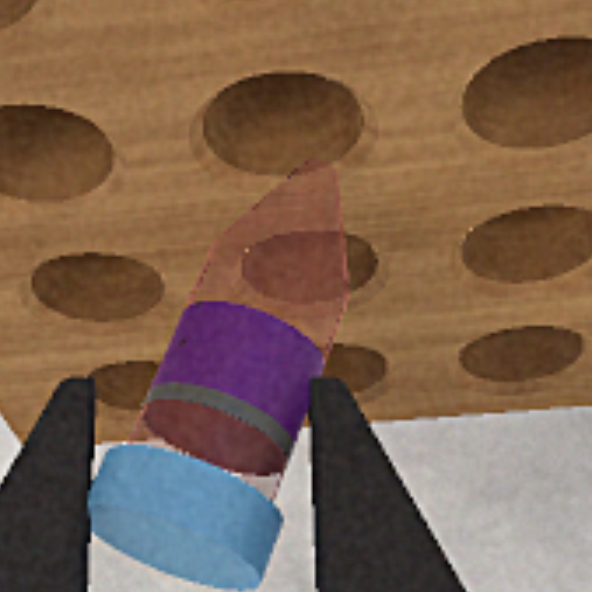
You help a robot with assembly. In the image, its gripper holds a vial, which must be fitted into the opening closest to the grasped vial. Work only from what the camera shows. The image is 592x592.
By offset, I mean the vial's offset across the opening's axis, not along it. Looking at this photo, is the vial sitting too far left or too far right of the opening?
It's sitting too far right.
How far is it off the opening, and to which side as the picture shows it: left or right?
4.3 mm to the right
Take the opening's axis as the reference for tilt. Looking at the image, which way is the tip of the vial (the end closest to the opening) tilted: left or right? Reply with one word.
right
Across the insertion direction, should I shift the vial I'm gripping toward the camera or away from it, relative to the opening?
I should shift it away from the camera.
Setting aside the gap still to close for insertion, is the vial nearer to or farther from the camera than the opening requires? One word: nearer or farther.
nearer
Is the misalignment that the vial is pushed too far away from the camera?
No
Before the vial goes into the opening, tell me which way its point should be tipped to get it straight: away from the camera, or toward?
Away
